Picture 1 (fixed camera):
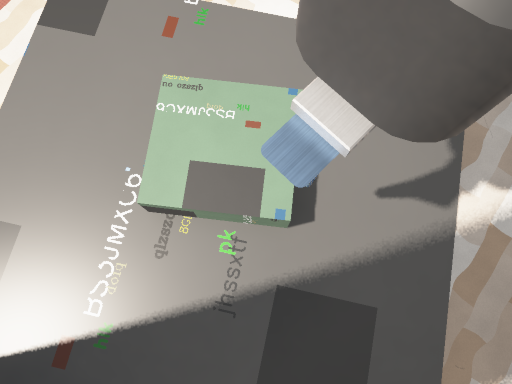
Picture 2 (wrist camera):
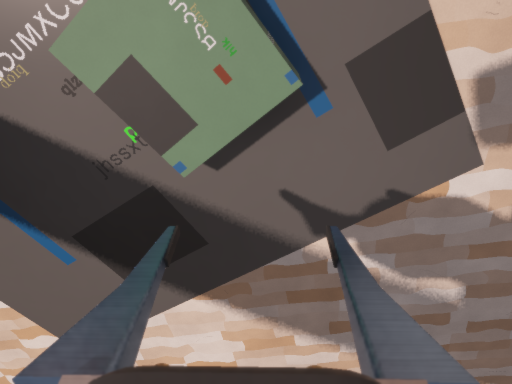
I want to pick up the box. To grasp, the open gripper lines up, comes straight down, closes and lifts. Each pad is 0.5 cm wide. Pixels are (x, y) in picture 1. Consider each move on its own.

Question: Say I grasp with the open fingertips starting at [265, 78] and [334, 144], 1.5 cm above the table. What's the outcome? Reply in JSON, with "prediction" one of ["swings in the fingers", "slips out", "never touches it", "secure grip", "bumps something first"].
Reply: {"prediction": "slips out"}

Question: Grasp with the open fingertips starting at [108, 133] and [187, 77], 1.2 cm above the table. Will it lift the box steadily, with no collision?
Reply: No
